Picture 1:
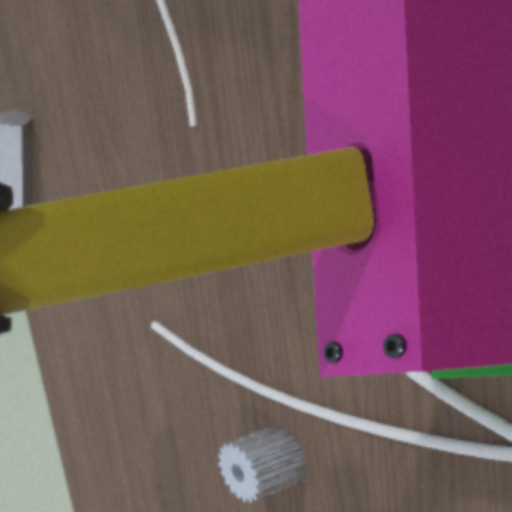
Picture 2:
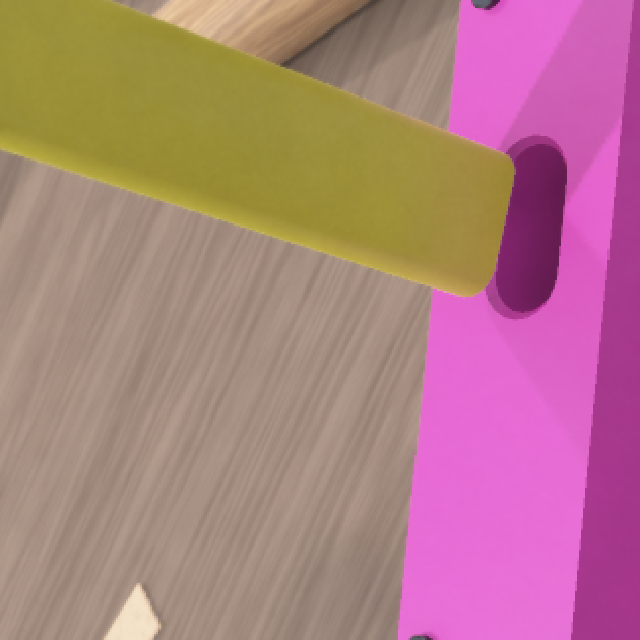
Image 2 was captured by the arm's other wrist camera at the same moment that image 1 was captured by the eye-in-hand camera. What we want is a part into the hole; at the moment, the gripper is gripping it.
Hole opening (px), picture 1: (352, 199)
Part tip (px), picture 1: (357, 194)
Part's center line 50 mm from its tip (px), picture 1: (133, 237)
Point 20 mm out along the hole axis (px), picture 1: (270, 200)
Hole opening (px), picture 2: (523, 227)
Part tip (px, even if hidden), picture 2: (484, 225)
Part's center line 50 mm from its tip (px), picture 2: (163, 112)
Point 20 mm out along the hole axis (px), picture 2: (393, 208)
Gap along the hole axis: 2.4 mm
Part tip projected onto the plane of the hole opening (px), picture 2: (498, 228)
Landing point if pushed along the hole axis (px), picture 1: (367, 193)
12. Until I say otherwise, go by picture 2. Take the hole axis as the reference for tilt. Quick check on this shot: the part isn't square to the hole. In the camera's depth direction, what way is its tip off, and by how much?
Away from the camera, 2.7°
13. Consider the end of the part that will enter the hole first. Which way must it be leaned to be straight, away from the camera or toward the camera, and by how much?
Toward the camera, 2.7°
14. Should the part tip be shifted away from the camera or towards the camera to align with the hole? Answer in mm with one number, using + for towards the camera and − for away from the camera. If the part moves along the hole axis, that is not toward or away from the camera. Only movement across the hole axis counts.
4.1
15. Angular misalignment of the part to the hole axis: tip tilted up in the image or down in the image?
Down
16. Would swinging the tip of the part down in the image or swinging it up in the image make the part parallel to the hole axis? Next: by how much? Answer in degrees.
Up, 8.5 degrees
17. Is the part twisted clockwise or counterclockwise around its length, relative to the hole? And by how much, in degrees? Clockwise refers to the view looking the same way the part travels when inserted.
0.0 degrees
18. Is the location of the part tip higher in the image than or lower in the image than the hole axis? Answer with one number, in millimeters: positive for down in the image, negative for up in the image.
0.5
